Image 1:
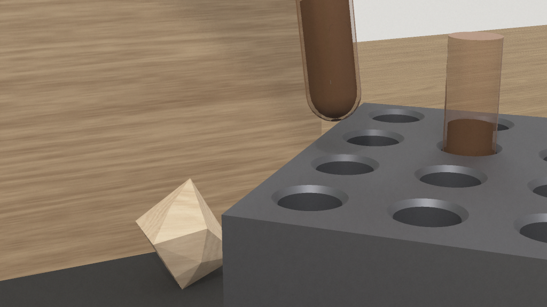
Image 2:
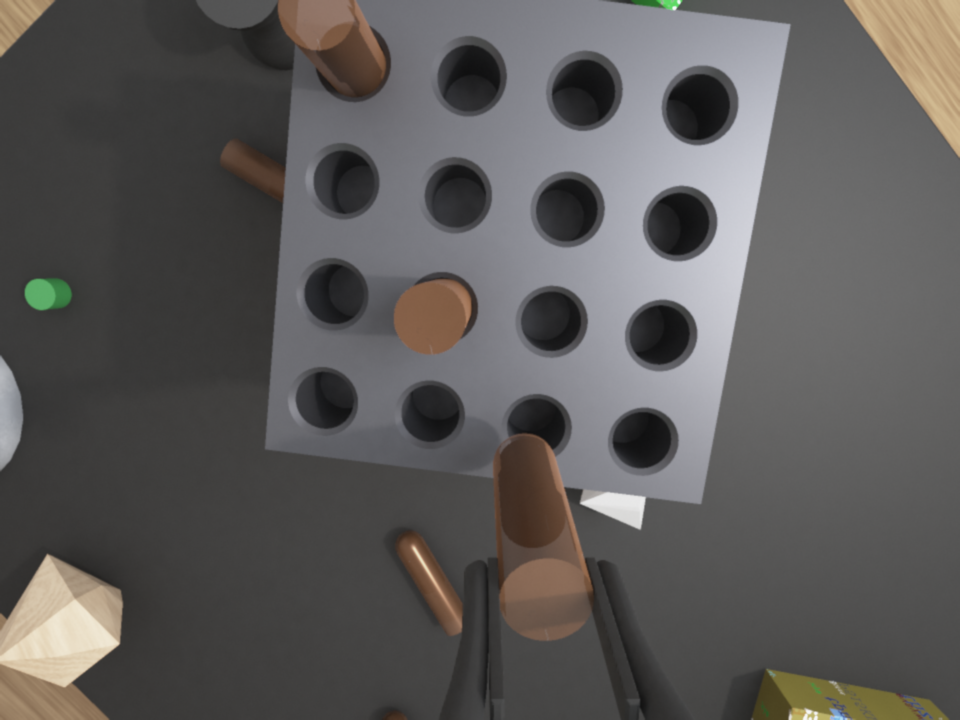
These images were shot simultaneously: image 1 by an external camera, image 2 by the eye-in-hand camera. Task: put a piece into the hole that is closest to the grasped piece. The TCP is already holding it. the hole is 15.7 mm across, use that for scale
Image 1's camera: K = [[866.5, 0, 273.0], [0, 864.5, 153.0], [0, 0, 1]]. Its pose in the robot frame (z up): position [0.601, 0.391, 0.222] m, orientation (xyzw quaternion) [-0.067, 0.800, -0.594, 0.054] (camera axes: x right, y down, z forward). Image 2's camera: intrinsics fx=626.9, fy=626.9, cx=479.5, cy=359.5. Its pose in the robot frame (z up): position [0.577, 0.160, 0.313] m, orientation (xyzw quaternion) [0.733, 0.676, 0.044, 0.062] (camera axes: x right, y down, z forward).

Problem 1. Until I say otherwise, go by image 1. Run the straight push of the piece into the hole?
No. Swing the piece's tail end 6 deg right, pivoting on its leading end. Shift the piece 3 mm right and 5 mm to the near side. Then push it straight in.
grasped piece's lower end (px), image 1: (336, 120)
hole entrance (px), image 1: (344, 164)
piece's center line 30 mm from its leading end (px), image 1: (325, 10)
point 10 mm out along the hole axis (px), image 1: (345, 128)
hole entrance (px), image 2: (536, 428)
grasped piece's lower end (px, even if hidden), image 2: (522, 452)
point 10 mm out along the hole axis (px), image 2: (539, 438)
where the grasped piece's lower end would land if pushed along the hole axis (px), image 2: (520, 440)
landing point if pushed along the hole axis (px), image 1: (335, 159)
